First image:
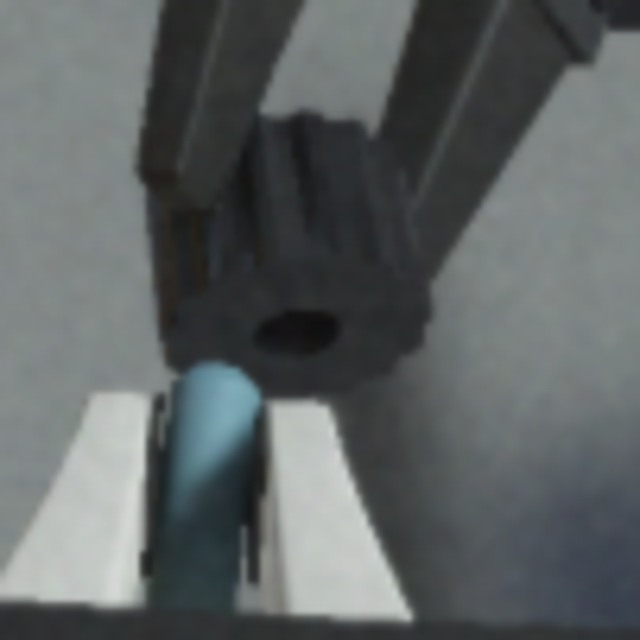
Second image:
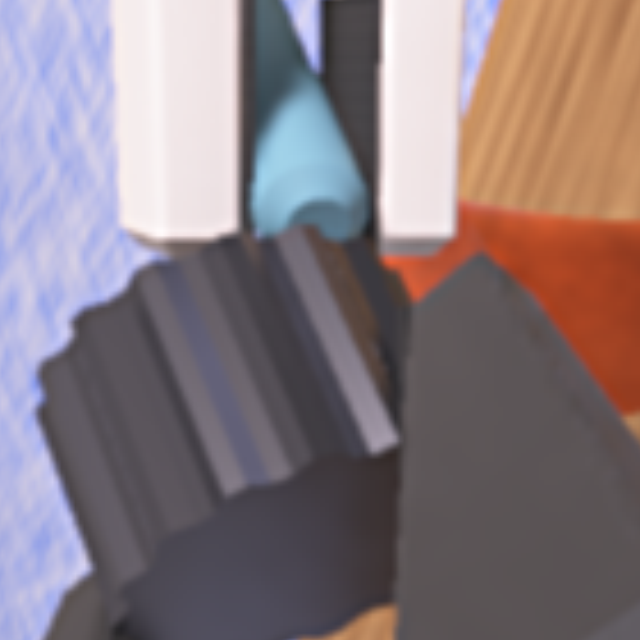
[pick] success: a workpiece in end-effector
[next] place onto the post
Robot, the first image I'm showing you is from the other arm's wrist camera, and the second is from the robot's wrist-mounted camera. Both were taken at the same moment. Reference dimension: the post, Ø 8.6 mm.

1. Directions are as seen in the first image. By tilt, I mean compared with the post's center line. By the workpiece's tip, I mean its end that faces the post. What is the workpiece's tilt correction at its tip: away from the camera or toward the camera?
The tip needs 16° away from the camera.

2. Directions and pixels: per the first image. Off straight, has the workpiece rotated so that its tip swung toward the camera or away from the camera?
Toward the camera

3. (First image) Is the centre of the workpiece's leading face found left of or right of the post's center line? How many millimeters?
8 mm right

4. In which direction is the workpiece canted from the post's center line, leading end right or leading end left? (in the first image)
right

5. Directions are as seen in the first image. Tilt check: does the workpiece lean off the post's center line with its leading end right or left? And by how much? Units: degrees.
12 degrees right

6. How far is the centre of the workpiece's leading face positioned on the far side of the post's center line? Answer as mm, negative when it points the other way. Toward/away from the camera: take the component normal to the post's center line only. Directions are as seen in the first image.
7

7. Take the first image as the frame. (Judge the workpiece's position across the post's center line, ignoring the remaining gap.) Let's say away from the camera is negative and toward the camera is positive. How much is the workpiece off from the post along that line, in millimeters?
-7 mm
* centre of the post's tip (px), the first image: x=216, y=371
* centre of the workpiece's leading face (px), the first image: x=297, y=334
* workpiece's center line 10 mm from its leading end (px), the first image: x=285, y=253
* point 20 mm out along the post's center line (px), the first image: x=237, y=181
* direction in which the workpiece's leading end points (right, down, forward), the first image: [0.10, 0.85, -0.52]
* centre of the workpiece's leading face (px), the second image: x=222, y=353
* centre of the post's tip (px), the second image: x=318, y=227
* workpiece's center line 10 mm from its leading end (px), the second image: x=270, y=467
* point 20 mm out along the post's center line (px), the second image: x=385, y=400
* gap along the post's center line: 7 mm
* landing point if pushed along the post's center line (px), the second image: x=205, y=297
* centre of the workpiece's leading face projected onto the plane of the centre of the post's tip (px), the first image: x=291, y=398

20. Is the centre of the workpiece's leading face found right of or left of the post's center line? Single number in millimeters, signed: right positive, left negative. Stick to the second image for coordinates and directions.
-10
